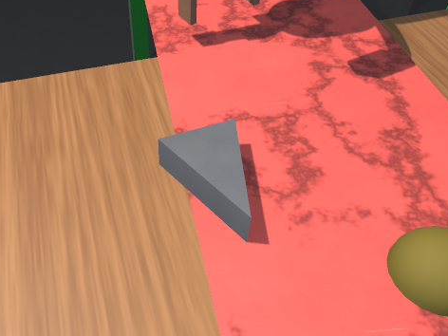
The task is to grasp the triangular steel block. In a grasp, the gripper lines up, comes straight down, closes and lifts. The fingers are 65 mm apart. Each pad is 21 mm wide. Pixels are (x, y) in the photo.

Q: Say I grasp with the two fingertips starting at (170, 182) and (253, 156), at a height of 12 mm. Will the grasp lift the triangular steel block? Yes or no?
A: Yes
